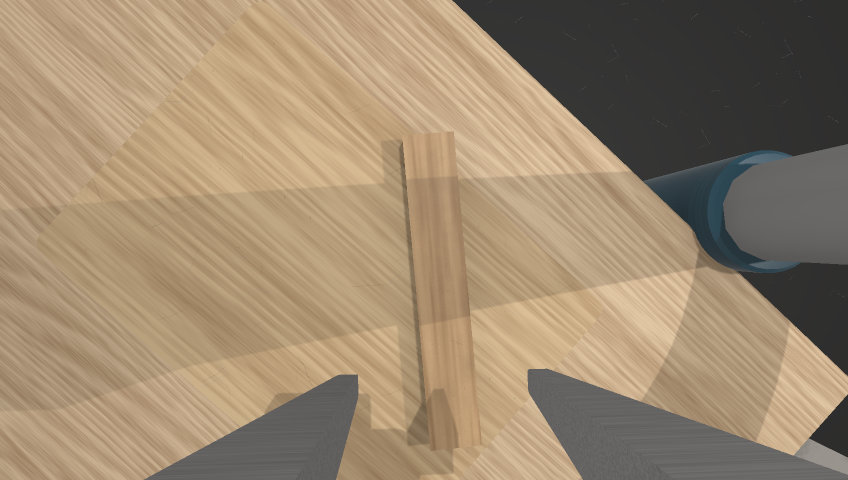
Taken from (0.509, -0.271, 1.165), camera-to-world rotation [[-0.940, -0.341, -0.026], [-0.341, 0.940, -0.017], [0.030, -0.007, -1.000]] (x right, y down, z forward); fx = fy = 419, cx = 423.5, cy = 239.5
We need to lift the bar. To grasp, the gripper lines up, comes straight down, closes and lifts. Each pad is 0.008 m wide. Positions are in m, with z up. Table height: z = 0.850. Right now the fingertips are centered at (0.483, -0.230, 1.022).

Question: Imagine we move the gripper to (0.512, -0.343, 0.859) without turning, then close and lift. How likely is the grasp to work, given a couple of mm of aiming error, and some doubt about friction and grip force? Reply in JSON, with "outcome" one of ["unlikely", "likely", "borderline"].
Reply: {"outcome": "borderline"}
